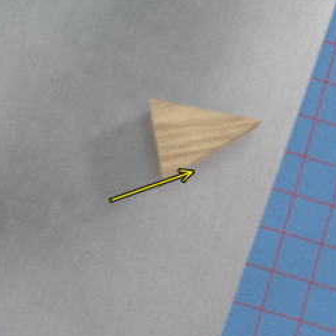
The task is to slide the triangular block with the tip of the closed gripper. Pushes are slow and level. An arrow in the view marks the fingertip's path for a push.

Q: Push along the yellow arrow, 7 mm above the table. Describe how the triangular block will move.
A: It slides, and turns counterclockwise by about 45° (seen from above).
